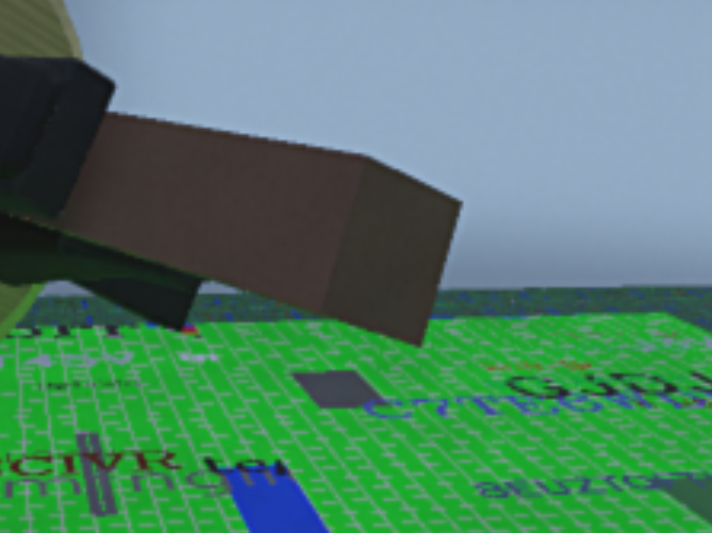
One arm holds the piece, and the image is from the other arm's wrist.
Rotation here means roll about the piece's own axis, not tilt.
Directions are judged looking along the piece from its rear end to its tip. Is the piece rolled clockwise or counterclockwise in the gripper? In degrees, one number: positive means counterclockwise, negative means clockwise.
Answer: -7

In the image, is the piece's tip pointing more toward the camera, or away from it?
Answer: Toward
